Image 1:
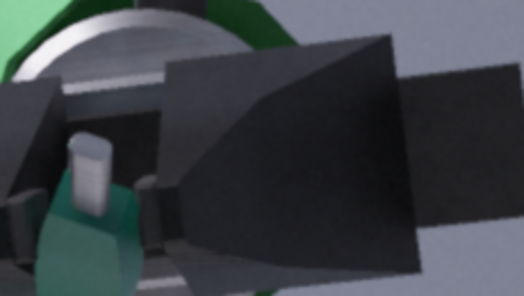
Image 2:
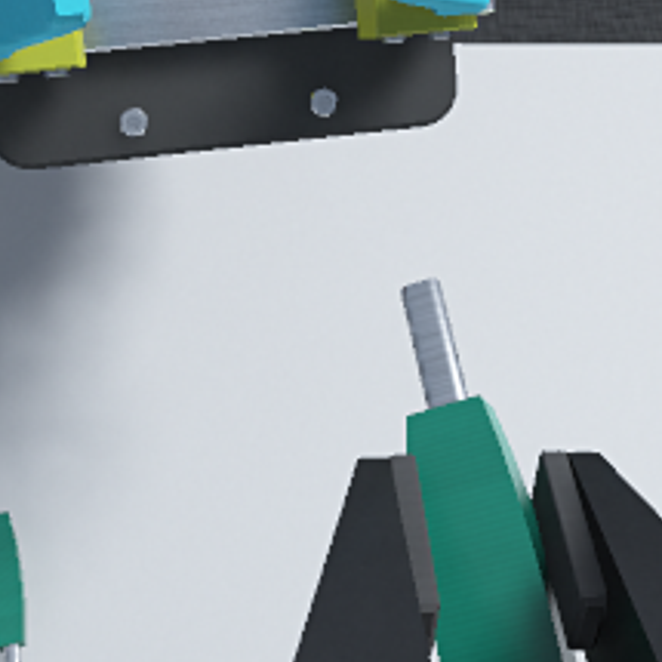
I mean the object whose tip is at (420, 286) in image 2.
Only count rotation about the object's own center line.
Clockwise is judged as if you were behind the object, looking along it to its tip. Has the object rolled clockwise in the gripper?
No
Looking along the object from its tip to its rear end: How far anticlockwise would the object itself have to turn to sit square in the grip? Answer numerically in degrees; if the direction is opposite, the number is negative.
+24
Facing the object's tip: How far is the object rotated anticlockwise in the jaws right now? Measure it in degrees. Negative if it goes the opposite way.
-24
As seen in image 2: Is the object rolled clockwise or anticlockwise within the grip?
Anticlockwise
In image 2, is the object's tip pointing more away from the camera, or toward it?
Away
